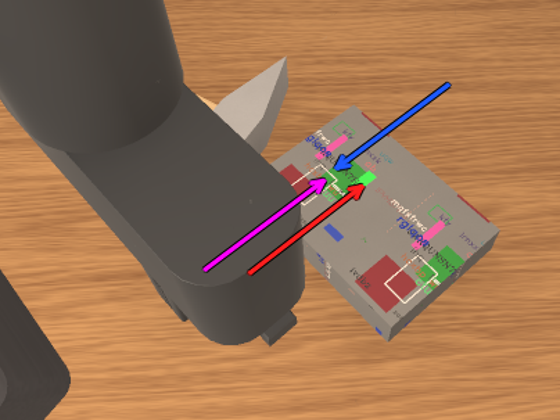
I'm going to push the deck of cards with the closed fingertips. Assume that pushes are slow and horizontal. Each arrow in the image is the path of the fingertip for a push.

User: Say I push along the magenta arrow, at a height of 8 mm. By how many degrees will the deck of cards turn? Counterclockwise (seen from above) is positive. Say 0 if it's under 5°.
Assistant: -32
